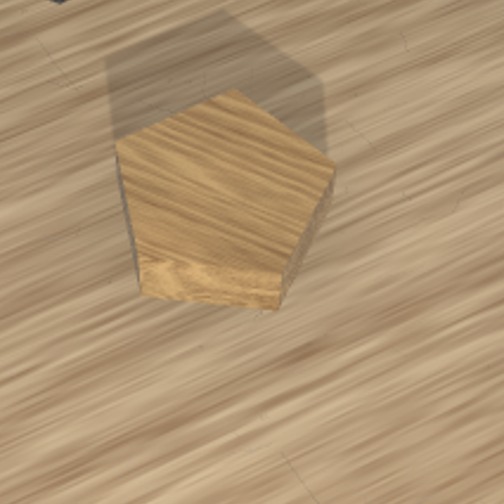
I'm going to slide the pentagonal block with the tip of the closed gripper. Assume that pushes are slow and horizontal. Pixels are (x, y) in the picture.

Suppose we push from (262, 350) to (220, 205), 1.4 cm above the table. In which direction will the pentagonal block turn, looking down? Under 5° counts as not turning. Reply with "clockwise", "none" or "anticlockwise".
none
